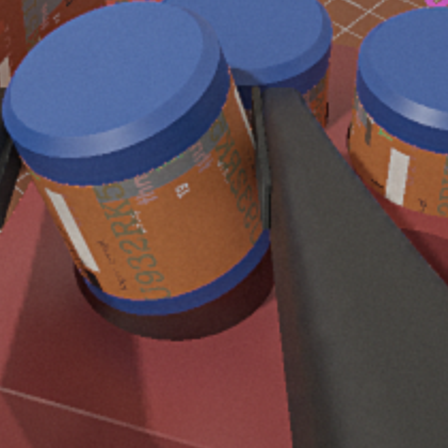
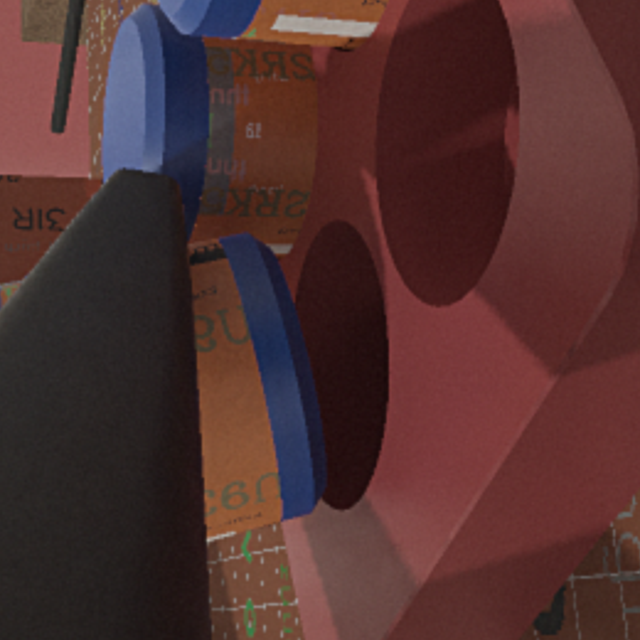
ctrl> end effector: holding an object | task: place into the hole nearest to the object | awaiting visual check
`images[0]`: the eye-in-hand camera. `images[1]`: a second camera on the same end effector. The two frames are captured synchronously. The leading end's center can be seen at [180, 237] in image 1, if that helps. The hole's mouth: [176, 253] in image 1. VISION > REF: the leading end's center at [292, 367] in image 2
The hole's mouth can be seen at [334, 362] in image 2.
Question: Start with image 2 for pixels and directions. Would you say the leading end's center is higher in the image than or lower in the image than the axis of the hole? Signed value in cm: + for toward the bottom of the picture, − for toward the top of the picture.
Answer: 0.05

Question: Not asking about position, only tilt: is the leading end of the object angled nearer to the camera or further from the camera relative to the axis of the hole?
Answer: nearer

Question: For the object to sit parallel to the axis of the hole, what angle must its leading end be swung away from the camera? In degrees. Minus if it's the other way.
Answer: 11

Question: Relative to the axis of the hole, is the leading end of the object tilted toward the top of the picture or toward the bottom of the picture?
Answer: up

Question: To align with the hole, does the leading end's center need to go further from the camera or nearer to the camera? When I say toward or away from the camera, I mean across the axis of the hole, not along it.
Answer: further

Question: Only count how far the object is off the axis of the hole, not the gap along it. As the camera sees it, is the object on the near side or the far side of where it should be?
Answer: the near side

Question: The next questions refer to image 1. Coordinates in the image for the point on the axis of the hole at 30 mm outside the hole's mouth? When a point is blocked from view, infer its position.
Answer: [174, 121]

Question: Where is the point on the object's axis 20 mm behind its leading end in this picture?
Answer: [142, 151]

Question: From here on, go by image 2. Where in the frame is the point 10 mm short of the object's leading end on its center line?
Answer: [209, 387]

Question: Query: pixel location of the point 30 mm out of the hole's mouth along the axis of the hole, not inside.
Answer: [83, 366]

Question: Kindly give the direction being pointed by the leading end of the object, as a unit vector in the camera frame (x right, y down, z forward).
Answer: [0.96, -0.20, 0.22]

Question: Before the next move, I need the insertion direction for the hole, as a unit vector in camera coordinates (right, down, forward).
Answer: [0.93, 0.04, 0.37]

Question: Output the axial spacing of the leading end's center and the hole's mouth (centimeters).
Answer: 0.59

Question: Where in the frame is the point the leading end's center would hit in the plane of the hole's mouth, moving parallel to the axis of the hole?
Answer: [339, 367]

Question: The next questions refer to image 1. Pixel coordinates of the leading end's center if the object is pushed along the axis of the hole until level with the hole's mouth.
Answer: [180, 261]
